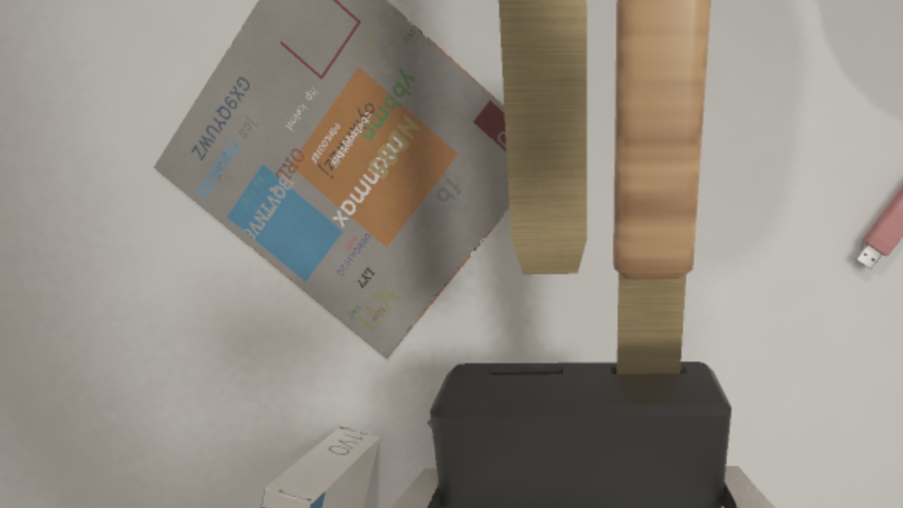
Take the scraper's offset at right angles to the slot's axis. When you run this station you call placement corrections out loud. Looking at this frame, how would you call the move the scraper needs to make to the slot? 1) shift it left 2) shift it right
1
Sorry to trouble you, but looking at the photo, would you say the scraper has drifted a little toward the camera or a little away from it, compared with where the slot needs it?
toward
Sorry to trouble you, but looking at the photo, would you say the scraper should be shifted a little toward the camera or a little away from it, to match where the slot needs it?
away
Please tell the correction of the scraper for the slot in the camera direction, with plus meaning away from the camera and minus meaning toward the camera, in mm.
+12.9 mm
